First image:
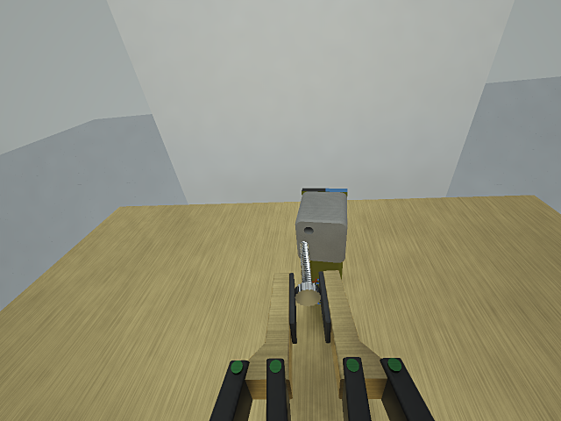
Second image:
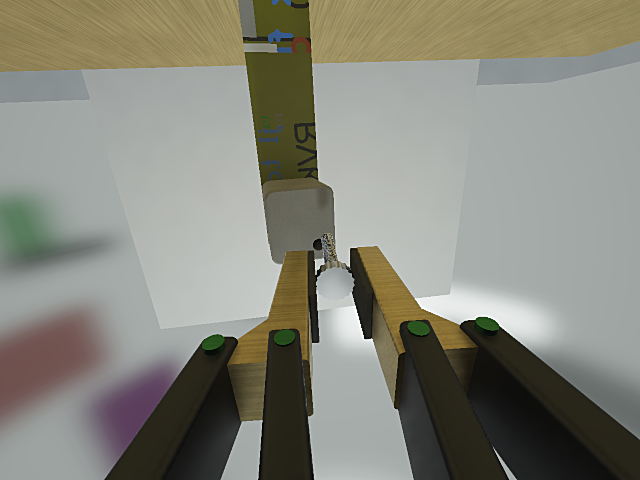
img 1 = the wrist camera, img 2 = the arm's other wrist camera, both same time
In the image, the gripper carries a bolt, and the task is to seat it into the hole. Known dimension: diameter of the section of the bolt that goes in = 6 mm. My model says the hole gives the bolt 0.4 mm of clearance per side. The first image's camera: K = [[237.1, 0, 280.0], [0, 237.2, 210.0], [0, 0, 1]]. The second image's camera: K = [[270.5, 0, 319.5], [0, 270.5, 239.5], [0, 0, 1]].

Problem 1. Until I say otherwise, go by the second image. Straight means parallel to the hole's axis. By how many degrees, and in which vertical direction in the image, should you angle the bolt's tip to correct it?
4° down

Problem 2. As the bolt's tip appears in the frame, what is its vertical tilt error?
Tip tilted up

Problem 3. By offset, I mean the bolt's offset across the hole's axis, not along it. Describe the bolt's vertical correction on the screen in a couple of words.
Move it down

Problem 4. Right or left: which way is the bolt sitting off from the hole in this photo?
right

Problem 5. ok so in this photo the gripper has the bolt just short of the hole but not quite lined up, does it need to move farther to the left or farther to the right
farther to the left

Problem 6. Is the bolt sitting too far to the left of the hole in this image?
No

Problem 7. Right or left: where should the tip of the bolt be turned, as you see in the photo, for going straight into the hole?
left
